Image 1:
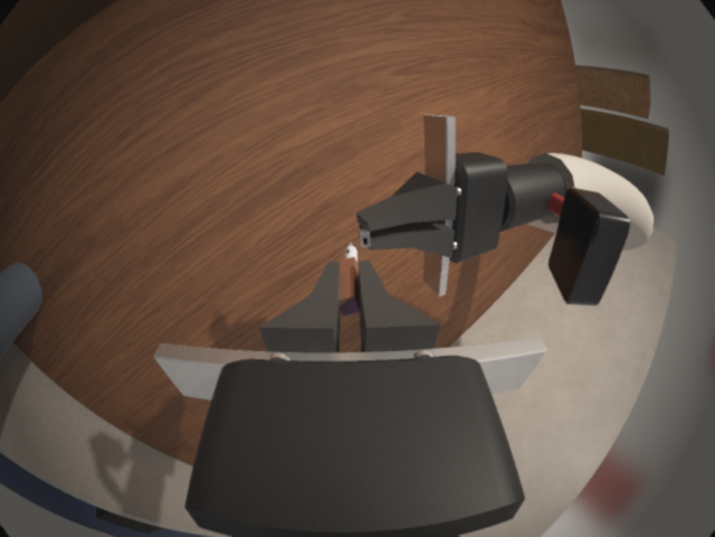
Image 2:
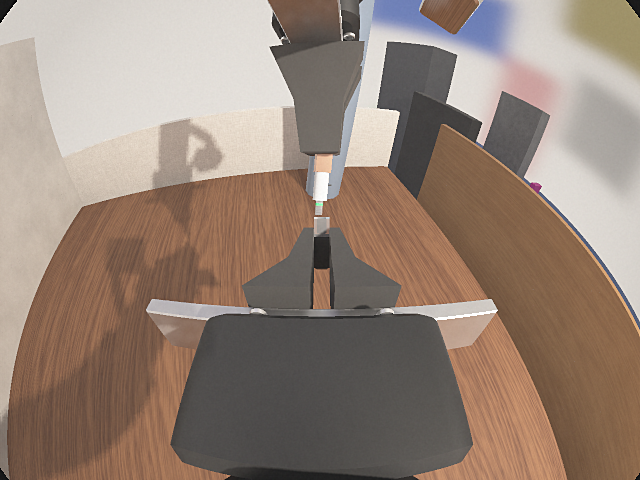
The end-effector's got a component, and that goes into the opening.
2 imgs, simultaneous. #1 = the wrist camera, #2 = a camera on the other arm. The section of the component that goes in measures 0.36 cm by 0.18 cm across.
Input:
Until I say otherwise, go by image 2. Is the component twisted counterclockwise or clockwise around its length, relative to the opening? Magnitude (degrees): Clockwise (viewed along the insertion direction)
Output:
Can't tell exactly from this view: probably between 19° clockwise and 18° counterclockwise. A closer look or another angle would help.
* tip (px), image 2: [318, 214]
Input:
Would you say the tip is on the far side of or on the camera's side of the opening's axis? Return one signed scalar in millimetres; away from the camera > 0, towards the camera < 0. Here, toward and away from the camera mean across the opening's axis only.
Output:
+7.2
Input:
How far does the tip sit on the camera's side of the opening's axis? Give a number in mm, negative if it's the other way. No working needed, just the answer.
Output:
-7.2
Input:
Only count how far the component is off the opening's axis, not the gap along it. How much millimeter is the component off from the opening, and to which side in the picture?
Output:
1.5 mm to the left
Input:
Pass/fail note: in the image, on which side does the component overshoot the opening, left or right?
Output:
Left
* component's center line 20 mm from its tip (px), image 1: [350, 264]
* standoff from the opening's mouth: 0.3 mm
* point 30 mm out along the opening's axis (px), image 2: [321, 150]
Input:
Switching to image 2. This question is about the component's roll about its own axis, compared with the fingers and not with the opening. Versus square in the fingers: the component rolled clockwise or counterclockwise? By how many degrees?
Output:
Hard to tell from this view: probably between 7° clockwise and 29° counterclockwise. A closer look or another angle would help.
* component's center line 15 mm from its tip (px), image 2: [321, 183]
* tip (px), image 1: [351, 245]
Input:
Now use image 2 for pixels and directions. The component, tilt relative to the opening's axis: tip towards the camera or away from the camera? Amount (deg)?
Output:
towards, 1°
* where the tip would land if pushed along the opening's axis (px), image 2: [318, 215]
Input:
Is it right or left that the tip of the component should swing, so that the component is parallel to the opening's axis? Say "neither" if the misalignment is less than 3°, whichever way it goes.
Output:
right
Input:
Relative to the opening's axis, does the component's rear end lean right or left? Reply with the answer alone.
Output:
right
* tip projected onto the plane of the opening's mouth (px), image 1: [351, 245]
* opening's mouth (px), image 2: [321, 217]
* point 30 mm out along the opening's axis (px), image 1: [368, 276]
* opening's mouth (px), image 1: [365, 241]
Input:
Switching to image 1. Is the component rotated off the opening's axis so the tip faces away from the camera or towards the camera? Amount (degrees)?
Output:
away, 5°
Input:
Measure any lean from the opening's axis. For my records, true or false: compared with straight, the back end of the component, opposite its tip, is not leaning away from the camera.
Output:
True
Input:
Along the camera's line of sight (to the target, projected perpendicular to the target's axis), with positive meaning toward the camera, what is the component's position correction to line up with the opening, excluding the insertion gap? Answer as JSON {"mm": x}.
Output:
{"mm": 2.0}
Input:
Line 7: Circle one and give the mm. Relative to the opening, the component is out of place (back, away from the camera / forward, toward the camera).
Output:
Back, away from the camera, 2.0 mm
